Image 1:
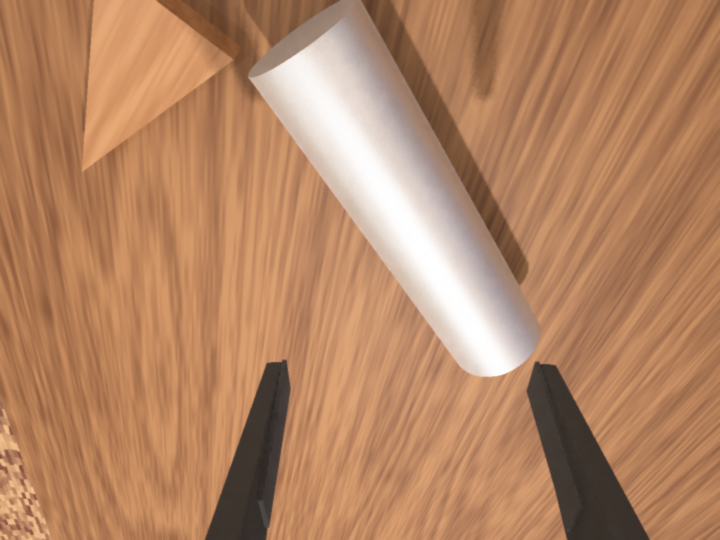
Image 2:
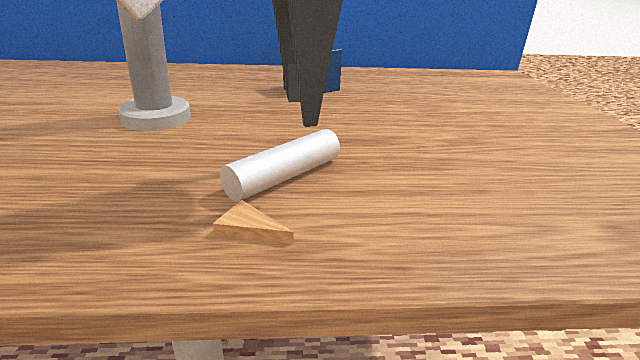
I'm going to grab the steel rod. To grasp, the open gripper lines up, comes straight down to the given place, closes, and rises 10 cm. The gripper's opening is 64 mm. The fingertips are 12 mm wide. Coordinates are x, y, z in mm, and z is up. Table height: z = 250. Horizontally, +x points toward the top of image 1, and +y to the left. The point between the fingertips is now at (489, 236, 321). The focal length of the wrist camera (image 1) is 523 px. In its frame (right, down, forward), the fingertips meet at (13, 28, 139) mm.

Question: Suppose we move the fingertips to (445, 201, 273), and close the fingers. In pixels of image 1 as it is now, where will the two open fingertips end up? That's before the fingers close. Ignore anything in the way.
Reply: (403, 355) and (569, 356)

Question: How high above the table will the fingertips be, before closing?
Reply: 23 mm

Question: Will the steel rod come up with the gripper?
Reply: No.

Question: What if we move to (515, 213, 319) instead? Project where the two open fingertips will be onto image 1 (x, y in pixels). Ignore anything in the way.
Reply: (374, 295) and (644, 296)

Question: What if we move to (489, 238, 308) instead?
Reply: (286, 337) and (510, 339)

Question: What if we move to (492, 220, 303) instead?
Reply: (348, 321) and (571, 323)
